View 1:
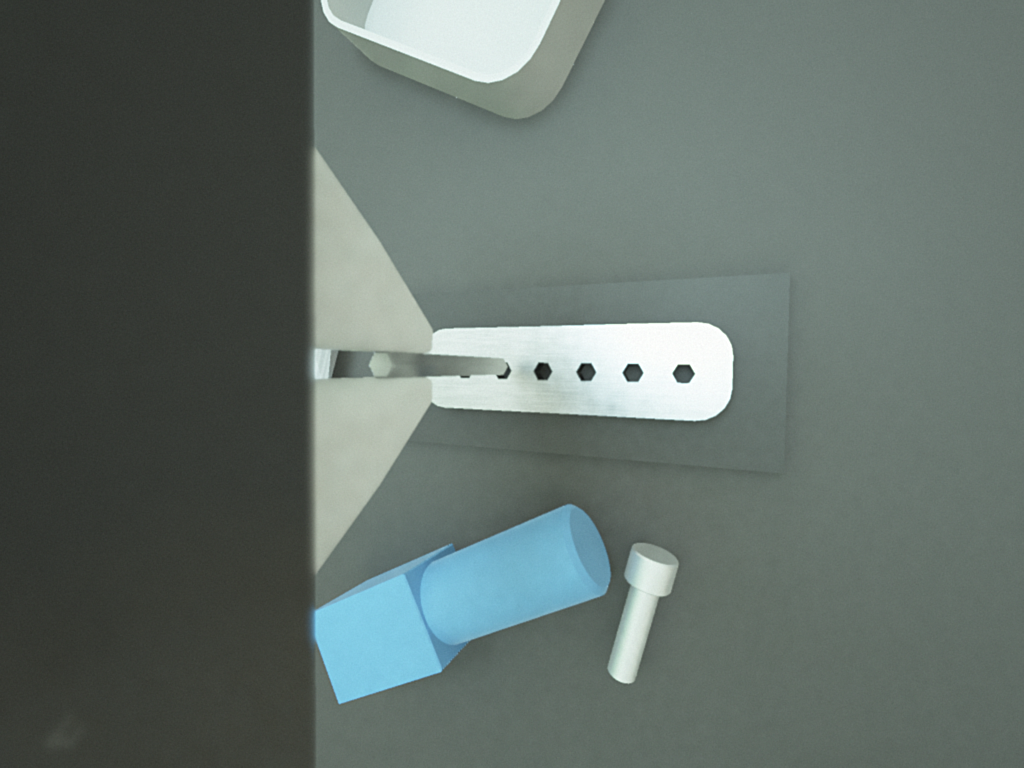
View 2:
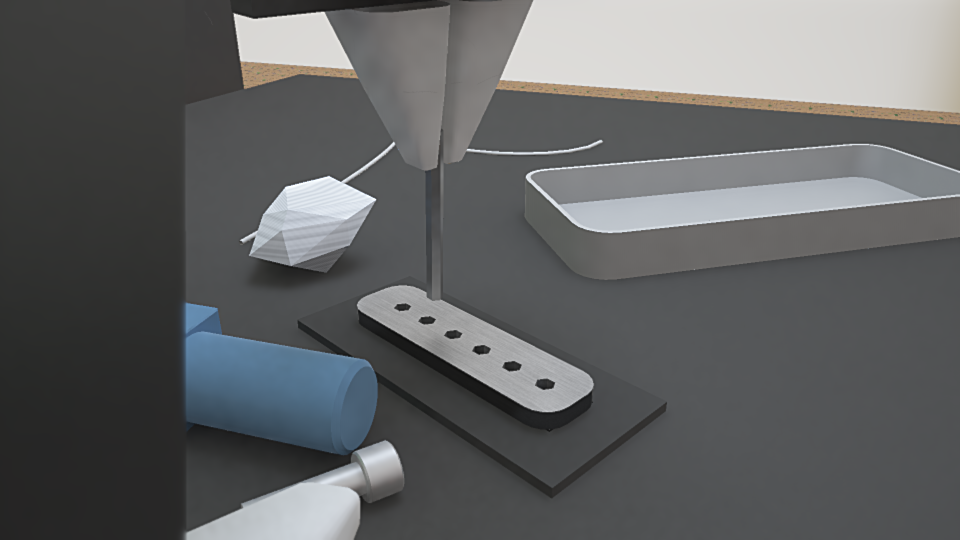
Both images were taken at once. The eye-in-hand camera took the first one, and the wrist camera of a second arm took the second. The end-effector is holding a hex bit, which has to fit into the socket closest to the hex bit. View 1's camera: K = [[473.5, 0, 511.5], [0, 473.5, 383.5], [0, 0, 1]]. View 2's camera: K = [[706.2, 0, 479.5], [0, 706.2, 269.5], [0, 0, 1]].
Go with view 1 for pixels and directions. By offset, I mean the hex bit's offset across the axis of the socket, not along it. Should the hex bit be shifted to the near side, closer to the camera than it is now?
No
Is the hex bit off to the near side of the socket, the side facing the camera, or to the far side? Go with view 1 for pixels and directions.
near
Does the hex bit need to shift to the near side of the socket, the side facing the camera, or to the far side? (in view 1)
far
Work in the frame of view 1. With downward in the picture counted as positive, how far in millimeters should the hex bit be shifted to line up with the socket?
+1.4 mm
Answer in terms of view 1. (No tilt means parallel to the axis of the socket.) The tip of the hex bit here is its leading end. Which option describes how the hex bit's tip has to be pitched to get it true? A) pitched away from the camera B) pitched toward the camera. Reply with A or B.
B
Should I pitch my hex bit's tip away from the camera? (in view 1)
No.
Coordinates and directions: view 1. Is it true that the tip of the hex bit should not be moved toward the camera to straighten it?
No
